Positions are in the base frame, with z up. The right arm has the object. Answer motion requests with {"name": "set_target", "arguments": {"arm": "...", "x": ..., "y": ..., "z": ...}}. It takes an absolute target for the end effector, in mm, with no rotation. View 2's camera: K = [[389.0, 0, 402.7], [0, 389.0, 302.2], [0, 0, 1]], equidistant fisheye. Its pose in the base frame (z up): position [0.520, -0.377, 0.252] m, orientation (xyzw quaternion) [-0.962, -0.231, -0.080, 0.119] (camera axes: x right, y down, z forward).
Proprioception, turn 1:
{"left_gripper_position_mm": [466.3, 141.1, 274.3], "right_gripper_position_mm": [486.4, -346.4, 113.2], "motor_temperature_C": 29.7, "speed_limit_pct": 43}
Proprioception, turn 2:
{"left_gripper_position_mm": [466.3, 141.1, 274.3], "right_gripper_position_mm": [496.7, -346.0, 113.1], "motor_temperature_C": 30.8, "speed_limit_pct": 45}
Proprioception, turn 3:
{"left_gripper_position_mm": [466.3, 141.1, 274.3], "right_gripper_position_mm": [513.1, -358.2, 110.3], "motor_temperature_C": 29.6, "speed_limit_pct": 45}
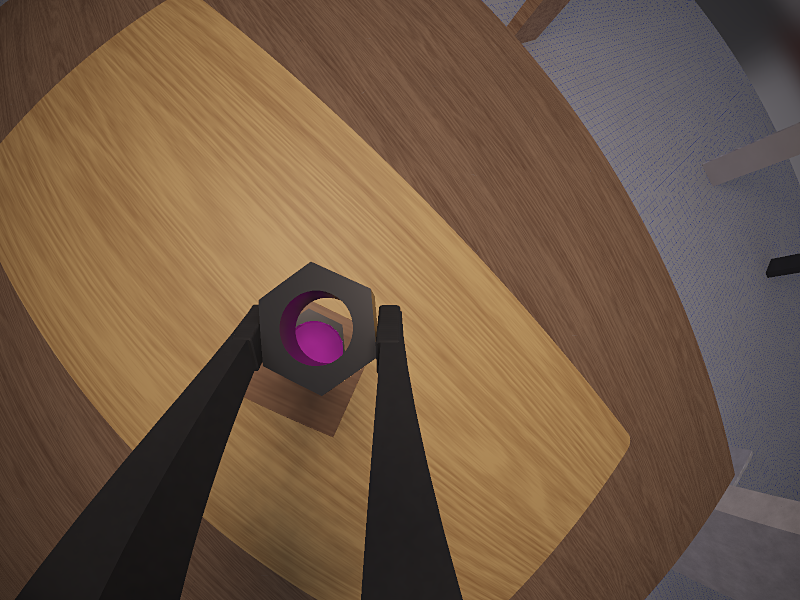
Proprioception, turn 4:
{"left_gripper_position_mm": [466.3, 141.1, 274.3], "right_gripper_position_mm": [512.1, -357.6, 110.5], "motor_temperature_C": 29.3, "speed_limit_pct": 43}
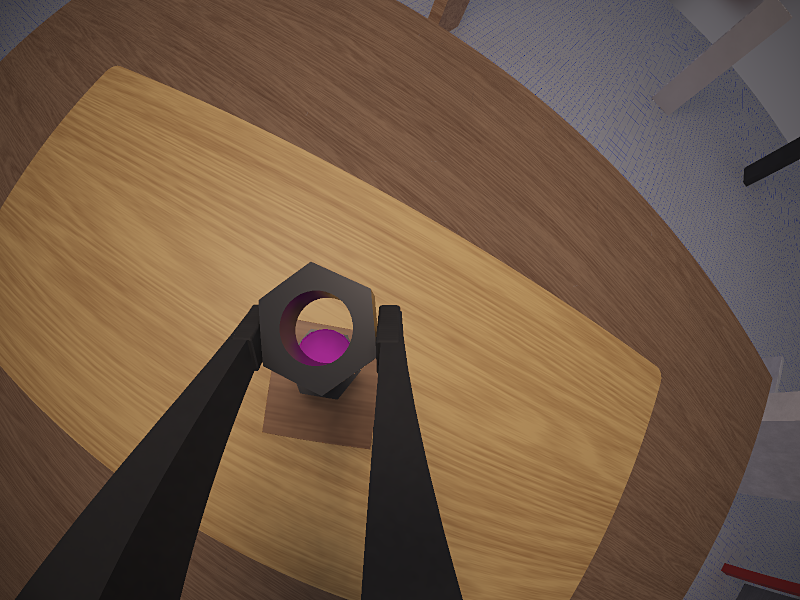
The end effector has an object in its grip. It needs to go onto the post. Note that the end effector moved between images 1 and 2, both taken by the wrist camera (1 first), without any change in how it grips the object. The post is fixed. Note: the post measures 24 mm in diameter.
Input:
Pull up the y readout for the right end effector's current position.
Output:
-357.6 mm
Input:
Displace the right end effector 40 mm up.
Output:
{"name": "set_target", "arguments": {"arm": "right", "x": 512.1, "y": -357.6, "z": 150.5}}
